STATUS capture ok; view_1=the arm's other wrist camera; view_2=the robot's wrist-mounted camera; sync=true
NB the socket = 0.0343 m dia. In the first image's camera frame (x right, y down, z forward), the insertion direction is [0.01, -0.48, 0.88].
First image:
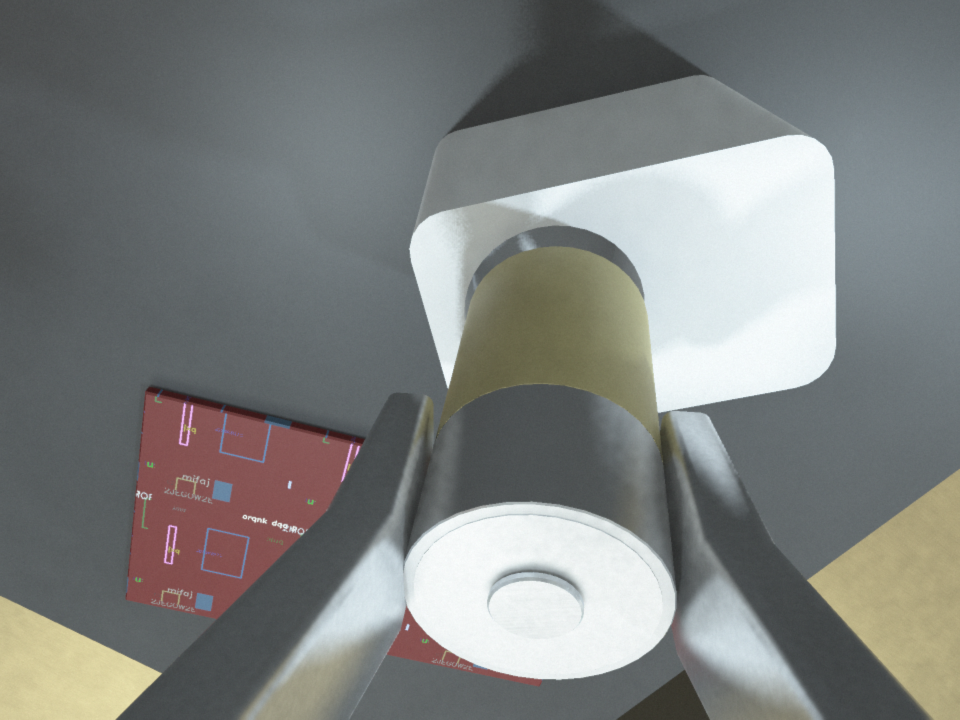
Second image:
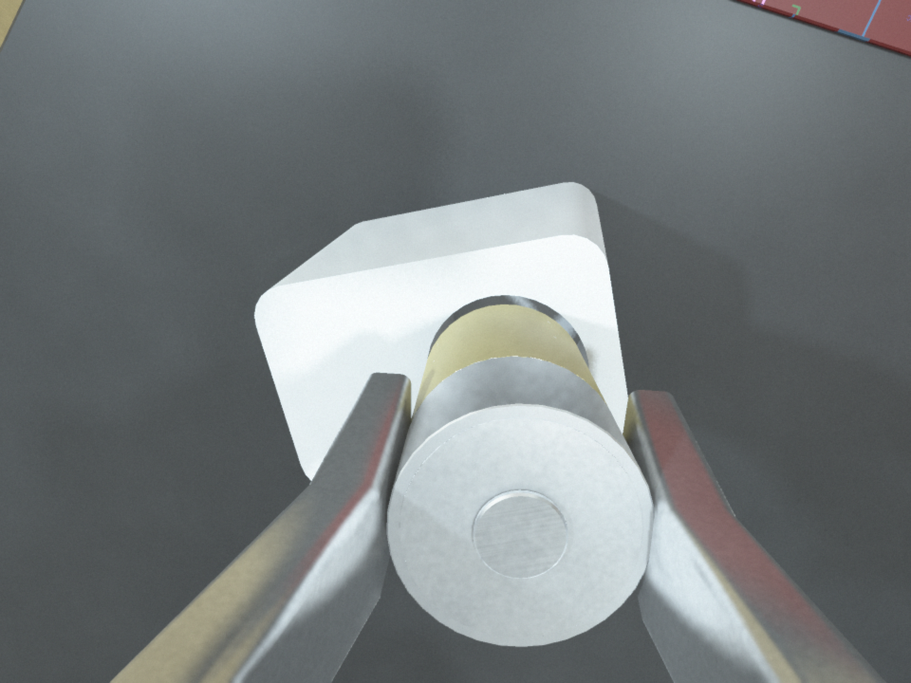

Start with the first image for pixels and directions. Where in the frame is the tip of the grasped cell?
[556, 326]
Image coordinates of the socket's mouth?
[554, 312]
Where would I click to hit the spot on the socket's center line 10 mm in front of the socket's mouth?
[558, 335]
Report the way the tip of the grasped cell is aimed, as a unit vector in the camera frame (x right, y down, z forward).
[0.12, -0.58, 0.81]
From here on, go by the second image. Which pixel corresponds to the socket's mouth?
[506, 372]
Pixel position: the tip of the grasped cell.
[504, 383]
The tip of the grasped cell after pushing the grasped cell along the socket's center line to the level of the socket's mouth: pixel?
[506, 372]
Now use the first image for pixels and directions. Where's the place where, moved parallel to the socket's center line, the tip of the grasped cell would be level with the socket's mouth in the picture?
[554, 312]
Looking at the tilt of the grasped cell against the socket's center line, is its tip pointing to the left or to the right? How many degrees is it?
8° right
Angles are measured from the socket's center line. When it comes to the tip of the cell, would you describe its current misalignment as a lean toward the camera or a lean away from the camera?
Toward
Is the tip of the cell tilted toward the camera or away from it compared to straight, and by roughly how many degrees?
Toward the camera, 6°
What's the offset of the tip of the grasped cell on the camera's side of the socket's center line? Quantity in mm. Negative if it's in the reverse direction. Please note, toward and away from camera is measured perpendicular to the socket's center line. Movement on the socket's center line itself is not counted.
-0.1
